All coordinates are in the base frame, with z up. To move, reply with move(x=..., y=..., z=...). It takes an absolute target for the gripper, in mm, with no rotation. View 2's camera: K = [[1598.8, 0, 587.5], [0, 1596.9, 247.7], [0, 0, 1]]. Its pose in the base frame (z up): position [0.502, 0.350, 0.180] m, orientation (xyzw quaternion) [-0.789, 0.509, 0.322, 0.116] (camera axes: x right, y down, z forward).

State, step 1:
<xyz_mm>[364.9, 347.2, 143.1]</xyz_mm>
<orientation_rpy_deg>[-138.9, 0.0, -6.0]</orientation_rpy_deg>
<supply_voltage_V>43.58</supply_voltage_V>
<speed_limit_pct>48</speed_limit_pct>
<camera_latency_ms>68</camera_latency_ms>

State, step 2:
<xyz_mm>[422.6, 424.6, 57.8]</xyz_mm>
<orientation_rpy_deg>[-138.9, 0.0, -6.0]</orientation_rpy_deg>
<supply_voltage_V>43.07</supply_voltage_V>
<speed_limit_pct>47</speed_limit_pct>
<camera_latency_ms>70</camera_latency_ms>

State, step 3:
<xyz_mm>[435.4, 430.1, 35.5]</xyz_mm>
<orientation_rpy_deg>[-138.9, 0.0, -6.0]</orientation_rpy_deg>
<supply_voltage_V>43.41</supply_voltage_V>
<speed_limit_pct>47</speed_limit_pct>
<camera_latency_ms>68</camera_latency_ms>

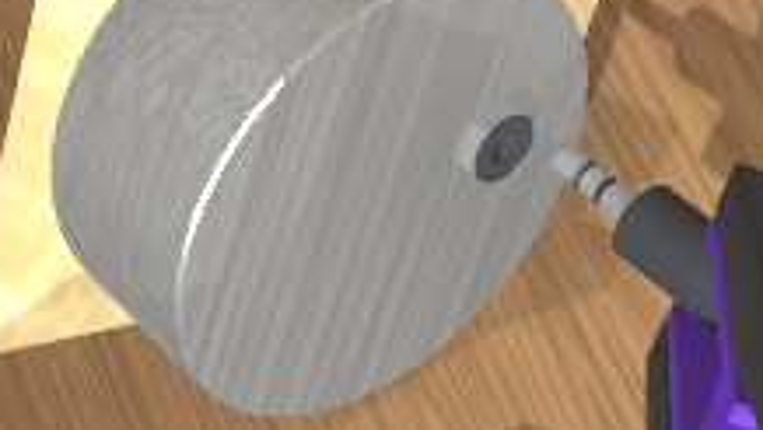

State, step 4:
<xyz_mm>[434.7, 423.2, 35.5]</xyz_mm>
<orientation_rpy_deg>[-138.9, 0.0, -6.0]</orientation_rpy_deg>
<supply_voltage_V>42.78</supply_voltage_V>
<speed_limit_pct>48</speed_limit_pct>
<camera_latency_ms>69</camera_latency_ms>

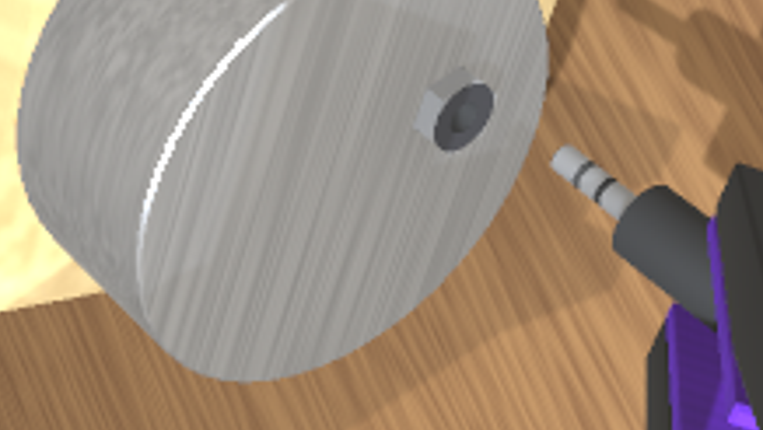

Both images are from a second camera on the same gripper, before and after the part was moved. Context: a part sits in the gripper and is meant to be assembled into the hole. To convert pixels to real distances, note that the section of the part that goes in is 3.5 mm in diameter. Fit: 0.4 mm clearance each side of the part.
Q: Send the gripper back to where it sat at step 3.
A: move(x=435.4, y=430.1, z=35.5)
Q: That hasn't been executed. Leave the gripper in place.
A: move(x=434.7, y=423.2, z=35.5)
